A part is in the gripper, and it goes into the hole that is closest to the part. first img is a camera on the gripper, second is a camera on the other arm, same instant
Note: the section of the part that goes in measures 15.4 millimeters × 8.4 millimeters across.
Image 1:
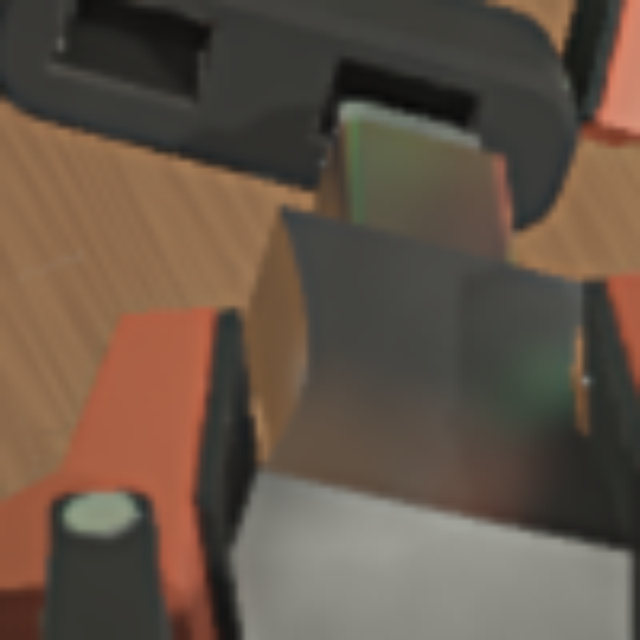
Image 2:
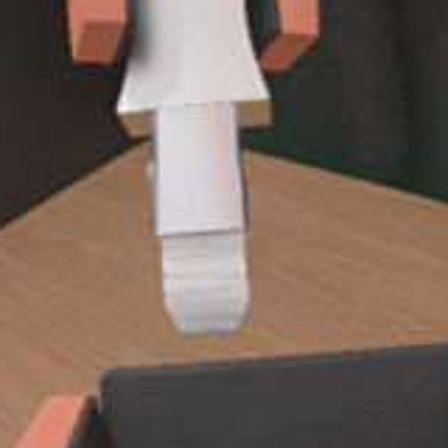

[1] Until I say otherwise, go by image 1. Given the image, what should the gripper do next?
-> It's lined up and straight, so slide it straight in.

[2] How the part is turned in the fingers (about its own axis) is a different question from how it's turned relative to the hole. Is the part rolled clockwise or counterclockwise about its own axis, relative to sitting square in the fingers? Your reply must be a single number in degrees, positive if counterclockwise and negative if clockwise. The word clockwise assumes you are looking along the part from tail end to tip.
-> -21
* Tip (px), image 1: (399, 136)
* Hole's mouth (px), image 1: (397, 117)
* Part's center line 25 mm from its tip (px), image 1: (406, 233)
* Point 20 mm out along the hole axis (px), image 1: (402, 189)
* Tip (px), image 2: (210, 332)
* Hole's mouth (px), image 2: (213, 361)
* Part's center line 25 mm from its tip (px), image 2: (202, 203)
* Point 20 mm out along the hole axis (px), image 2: (205, 257)
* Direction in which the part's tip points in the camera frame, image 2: [0.07, 0.99, -0.13]
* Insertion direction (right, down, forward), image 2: [0.07, 0.99, -0.12]
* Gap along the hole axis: 6 mm
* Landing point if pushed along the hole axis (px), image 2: (212, 361)
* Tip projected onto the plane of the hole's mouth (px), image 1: (397, 117)
